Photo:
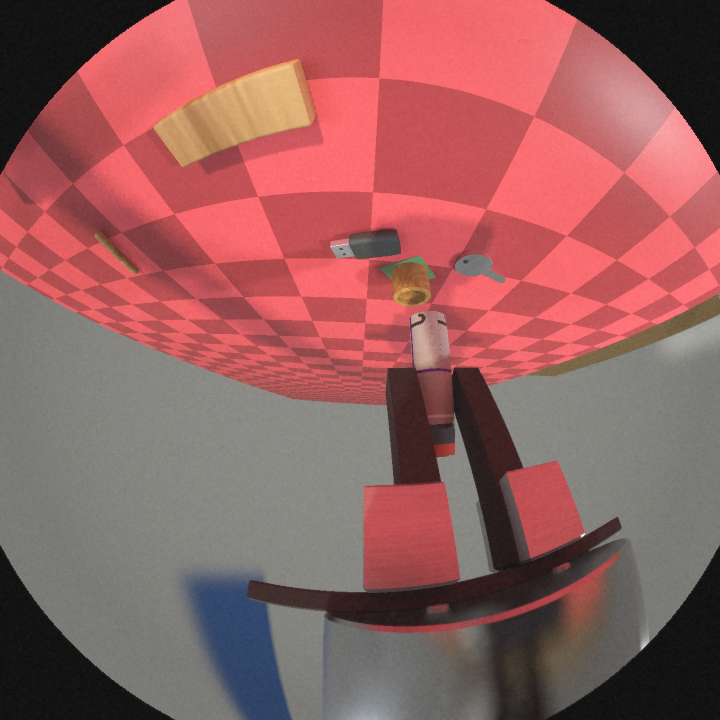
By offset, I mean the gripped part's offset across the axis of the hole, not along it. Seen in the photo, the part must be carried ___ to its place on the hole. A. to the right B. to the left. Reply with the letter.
B
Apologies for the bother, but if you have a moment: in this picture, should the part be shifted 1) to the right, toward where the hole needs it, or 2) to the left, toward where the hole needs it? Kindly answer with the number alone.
2
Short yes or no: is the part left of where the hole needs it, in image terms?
No
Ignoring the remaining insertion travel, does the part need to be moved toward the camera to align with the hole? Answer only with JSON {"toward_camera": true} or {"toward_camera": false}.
{"toward_camera": false}
